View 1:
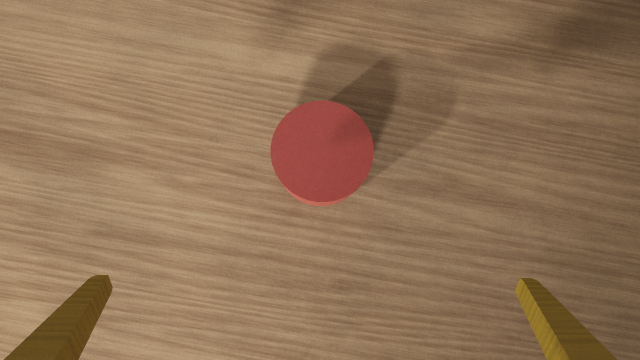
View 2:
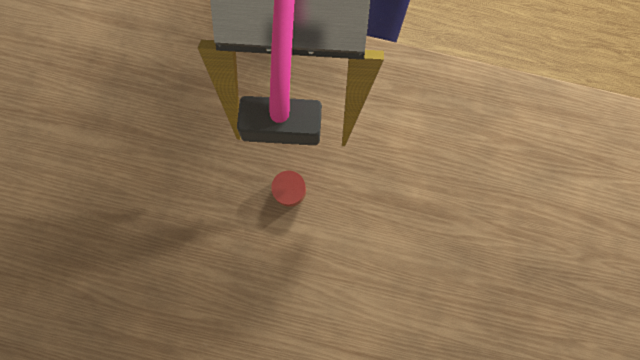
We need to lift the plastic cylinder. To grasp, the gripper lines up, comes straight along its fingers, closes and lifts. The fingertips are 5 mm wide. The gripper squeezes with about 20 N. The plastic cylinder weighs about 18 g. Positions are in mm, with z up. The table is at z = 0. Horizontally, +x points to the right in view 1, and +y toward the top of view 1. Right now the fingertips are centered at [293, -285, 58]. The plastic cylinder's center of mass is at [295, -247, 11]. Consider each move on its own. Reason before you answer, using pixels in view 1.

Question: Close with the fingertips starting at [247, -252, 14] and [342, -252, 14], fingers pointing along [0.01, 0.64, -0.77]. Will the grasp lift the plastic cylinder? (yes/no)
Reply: Open fingertips: [183, 168] and [456, 171]
Their height above the table: 14 mm
Way in: clear.
The fingers overlap it by 13 mm from their tips.
Width at the pads: 32 mm
Once gripped, the pads press on it about 10° from head-on.
Weight: about 18 g
Center of mass: [321, 156]
The pads can hold that.
Answer: yes

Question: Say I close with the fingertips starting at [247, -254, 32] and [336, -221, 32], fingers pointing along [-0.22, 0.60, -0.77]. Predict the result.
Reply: Open fingertips: [160, 167] and [451, 63]
Their height above the table: 32 mm
Way in: clear.
Between the pads: nothing. They close 11 mm short of it.
Answer: The fingers miss it, and close on air.

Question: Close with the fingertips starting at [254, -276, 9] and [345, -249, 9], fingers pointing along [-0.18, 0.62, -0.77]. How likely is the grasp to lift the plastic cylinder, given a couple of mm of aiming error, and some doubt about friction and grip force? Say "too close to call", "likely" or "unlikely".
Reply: Open fingertips: [203, 240] and [459, 163]
Their height above the table: 9 mm
Way in: clear.
The fingers overlap it by 4 mm from their tips.
They only catch its edge, so the first finger pushes it aside.
Answer: unlikely

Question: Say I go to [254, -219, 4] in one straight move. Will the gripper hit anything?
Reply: Path of the gripper's tip: [315, 282] to [212, 88]
Height above the table: 58 mm to 4 mm
After 70 mm, a finger hits the plastic cylinder at [371, 142].
Answer: Yes.

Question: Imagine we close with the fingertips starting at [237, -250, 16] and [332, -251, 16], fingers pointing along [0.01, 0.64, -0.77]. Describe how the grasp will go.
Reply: Open fingertips: [152, 163] and [428, 166]
Their height above the table: 16 mm
Way in: clear.
The fingers overlap it by 11 mm from their tips.
Width at the pads: 33 mm
Once gripped, the pads press on it about 10° from head-on.
Weight: about 18 g
Center of mass: [321, 156]
The pads can hold that.
Answer: It's held firmly, and lifts cleanly.

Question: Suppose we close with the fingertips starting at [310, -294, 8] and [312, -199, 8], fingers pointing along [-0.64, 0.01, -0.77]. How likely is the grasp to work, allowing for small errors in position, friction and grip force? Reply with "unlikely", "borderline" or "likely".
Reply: Open fingertips: [362, 291] and [364, 33]
Their height above the table: 8 mm
Way in: clear.
The fingers overlap it by 6 mm from their tips.
They only catch its edge, so the first finger pushes it aside.
Answer: unlikely
